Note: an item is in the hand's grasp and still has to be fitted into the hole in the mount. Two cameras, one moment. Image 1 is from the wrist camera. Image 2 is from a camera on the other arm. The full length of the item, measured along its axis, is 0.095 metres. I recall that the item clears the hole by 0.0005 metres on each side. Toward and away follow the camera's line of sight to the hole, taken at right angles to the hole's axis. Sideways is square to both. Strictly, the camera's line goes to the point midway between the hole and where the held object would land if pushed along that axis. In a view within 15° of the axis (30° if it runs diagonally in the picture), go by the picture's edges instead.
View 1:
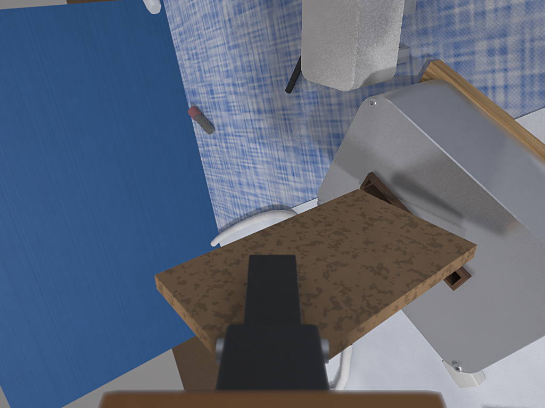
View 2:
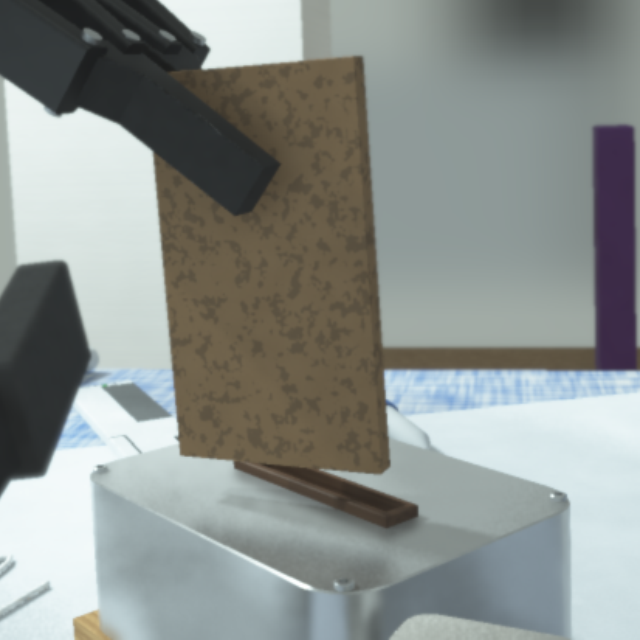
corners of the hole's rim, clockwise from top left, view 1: (368,179), (461,277), (451,285), (362,188)
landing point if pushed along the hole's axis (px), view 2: (282,491)
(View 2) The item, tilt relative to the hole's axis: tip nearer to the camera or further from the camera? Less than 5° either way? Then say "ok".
ok
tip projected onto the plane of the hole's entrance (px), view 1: (421,213)
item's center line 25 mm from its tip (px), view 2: (273,360)
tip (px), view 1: (410,219)
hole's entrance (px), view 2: (319,479)
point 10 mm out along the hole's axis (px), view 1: (392,238)
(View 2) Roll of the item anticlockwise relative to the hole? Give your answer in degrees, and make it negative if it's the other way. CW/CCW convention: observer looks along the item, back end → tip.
+25
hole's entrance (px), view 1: (408,229)
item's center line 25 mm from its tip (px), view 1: (368,242)
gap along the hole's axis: 7.4 mm
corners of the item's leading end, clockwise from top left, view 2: (180,456), (191,448), (390,467), (381,475)
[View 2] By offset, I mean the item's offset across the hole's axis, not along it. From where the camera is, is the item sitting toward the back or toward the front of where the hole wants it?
front
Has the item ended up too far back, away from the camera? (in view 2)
No
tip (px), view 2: (281,461)
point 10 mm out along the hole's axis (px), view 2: (317,440)
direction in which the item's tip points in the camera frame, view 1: [0.78, -0.30, 0.54]
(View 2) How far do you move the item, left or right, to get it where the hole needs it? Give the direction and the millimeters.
9.0 mm right
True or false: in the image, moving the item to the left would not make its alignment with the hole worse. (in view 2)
False
